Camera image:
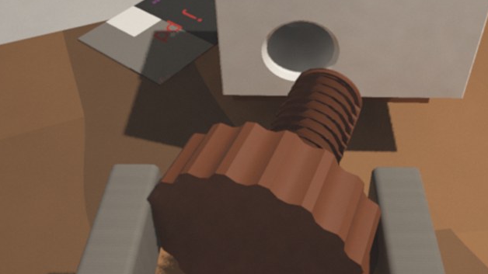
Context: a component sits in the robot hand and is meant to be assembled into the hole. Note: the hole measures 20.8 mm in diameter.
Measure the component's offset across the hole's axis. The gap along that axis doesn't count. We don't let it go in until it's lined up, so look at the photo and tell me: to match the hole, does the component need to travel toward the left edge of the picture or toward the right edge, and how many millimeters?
Toward the left edge, 7.2 mm
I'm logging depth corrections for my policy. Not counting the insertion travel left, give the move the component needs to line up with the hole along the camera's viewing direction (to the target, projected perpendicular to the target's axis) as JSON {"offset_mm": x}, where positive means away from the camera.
{"offset_mm": 0.9}
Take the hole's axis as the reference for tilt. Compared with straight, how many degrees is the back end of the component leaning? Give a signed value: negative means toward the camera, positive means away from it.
-3°
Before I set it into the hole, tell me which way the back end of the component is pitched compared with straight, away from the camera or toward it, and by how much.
Toward the camera by 3°
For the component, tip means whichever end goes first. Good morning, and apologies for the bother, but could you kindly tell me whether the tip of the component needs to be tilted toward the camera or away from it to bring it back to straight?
Toward
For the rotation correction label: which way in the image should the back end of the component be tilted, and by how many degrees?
Right, 20°
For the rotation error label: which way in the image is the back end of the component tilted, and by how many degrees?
Left, 20°
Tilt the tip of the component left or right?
Left
